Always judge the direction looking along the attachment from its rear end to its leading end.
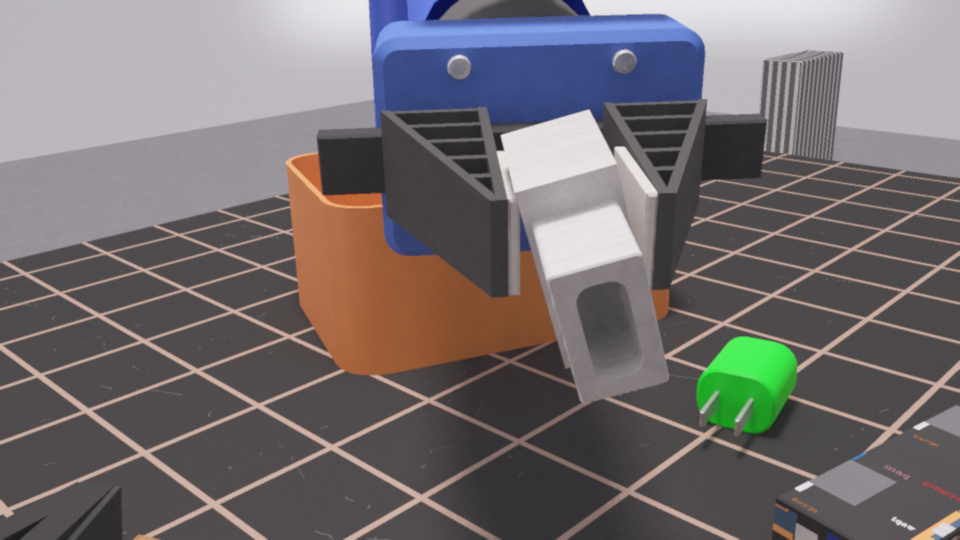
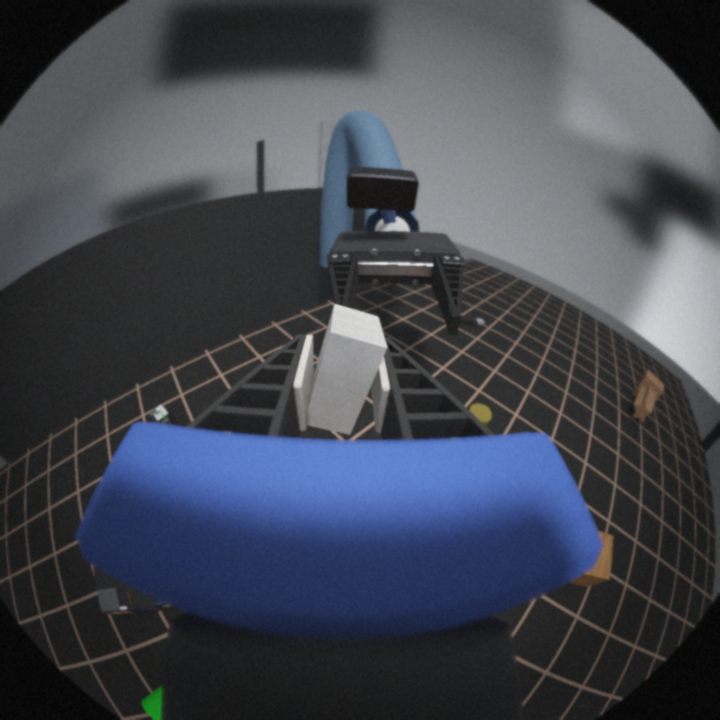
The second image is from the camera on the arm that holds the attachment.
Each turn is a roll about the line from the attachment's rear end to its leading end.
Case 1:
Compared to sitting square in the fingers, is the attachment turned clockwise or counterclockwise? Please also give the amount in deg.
15° clockwise

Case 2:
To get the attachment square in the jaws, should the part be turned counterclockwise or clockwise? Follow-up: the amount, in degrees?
15° counterclockwise
